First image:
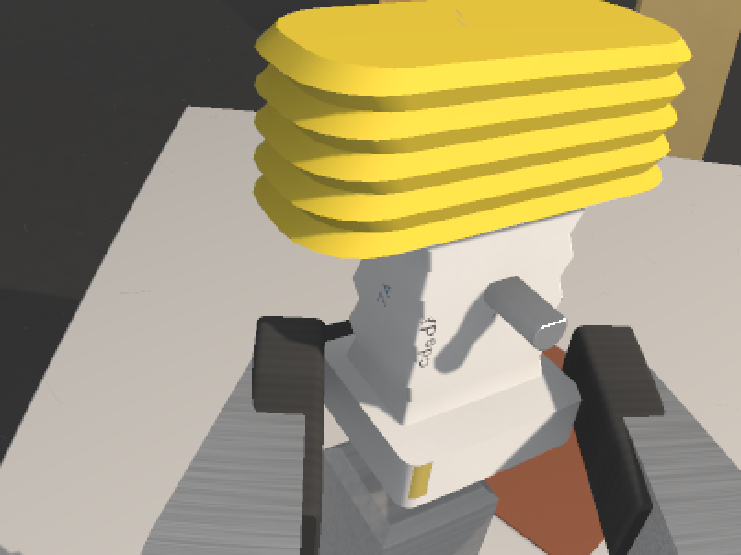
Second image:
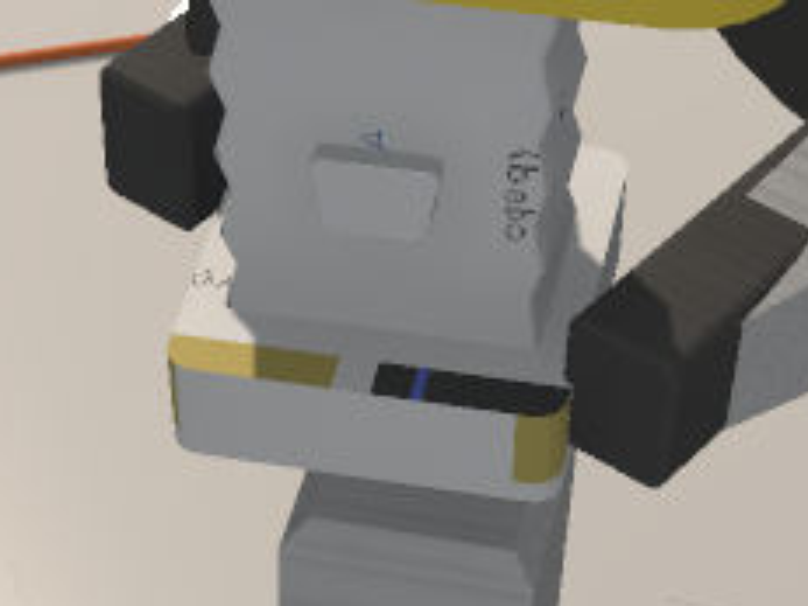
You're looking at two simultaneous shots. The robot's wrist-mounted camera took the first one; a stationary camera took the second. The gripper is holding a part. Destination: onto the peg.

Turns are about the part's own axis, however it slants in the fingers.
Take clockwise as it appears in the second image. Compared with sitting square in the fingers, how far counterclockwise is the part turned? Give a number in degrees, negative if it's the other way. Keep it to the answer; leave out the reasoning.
+26.9
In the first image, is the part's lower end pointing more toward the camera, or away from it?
Away
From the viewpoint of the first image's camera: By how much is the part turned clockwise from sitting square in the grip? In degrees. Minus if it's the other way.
-26.9
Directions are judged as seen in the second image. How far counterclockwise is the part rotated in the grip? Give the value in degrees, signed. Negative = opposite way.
+26.9
